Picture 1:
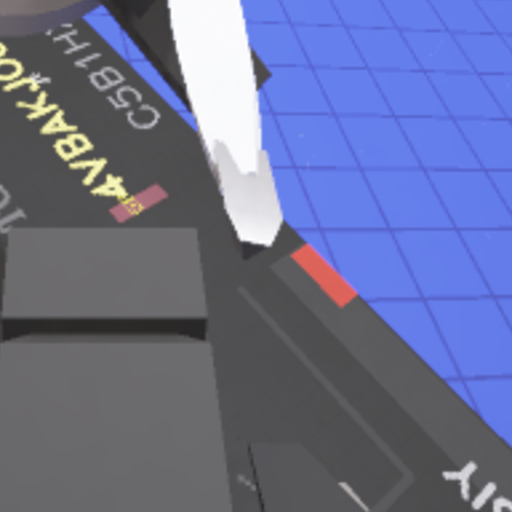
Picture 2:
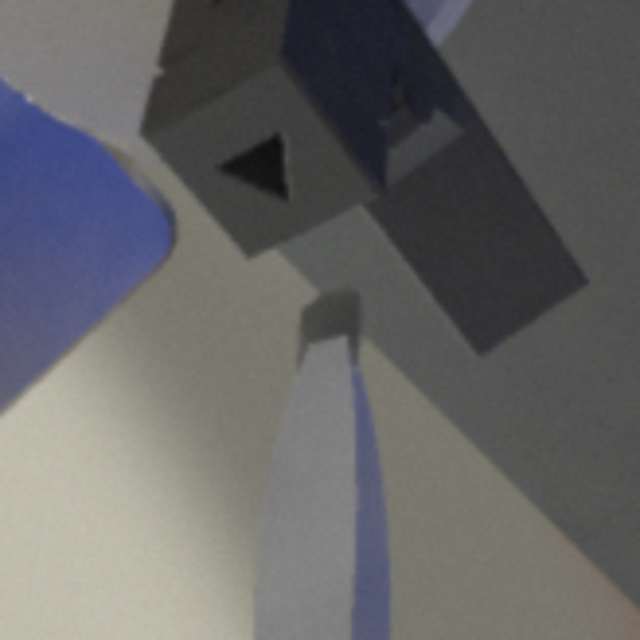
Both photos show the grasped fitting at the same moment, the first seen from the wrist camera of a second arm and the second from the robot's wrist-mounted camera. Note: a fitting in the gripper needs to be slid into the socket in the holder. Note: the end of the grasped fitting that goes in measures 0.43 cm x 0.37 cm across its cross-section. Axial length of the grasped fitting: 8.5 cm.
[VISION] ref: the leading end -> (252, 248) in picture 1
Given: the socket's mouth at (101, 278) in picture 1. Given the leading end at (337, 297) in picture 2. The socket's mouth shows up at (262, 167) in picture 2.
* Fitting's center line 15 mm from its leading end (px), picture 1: (223, 101)
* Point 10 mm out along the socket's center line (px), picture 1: (99, 166)
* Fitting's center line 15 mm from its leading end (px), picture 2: (330, 457)
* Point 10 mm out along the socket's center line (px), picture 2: (245, 269)
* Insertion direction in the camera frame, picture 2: [0.10, -0.77, 0.64]
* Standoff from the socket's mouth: 0.002 m
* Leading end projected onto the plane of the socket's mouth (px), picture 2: (339, 280)
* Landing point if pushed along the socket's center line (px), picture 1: (256, 270)
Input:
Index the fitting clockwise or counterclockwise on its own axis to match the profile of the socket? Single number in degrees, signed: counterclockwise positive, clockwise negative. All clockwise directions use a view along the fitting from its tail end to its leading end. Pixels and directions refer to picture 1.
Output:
14
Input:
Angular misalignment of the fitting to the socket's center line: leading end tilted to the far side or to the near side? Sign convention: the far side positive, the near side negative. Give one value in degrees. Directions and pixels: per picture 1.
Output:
-2
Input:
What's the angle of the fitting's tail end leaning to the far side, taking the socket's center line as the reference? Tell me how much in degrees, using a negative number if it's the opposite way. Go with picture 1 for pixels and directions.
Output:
2
